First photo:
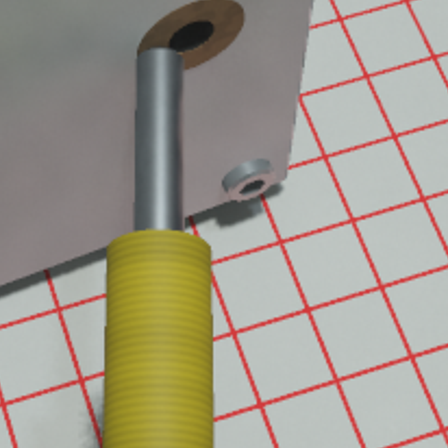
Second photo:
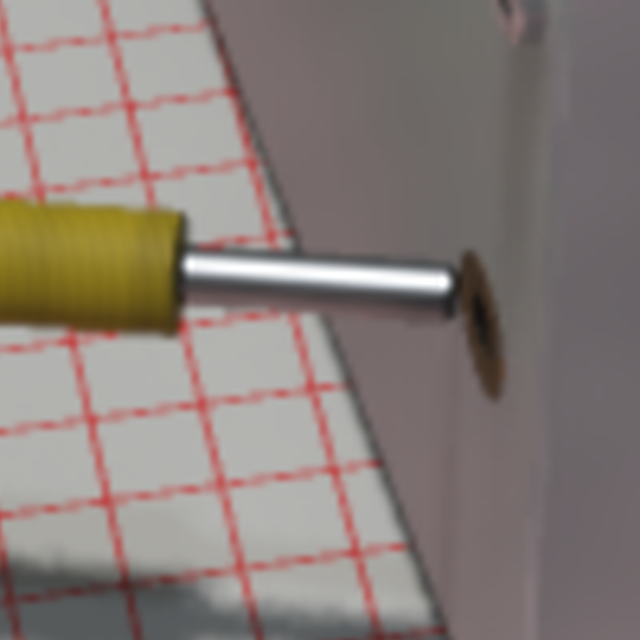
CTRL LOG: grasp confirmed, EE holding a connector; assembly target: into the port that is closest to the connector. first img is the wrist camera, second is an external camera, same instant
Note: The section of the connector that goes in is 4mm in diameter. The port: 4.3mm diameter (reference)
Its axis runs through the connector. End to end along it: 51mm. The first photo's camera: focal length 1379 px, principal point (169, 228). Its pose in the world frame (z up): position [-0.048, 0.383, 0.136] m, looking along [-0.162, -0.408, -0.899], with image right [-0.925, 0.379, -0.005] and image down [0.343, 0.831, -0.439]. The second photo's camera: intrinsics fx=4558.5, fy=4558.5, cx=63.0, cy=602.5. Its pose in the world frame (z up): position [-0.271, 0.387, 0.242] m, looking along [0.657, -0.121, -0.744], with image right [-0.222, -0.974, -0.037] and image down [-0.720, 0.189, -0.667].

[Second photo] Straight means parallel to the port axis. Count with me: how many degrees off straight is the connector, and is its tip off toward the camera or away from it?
17 degrees, toward the camera.

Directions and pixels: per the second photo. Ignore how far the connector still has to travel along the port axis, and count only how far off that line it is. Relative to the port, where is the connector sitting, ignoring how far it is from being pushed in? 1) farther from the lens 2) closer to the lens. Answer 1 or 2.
1
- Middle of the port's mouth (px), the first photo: (191, 36)
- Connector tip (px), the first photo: (159, 55)
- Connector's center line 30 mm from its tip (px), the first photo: (158, 397)
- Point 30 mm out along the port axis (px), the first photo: (343, 342)
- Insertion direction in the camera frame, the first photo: [-0.38, -0.83, 0.41]
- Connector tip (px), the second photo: (457, 293)
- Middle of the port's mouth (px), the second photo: (482, 324)
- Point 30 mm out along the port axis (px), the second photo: (20, 412)
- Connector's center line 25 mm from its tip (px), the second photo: (72, 267)
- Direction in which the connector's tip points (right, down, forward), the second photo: [0.98, 0.08, -0.16]
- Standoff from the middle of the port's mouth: 1 mm
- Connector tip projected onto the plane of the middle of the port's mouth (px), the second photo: (468, 291)
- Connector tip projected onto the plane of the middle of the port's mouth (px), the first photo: (156, 48)
